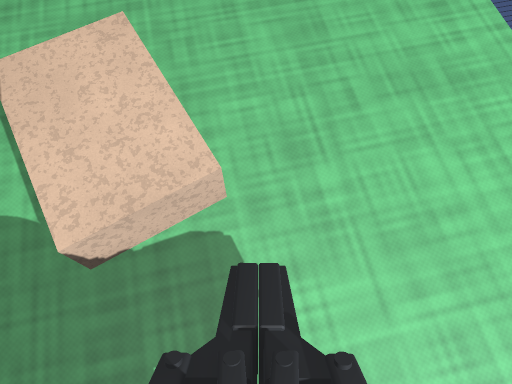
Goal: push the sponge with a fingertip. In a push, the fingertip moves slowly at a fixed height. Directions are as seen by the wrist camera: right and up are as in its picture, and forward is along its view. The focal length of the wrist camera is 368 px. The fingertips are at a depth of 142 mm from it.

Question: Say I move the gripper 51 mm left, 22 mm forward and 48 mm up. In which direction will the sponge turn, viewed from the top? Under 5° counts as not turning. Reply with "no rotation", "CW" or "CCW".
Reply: no rotation

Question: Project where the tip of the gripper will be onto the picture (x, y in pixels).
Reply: (142, 167)
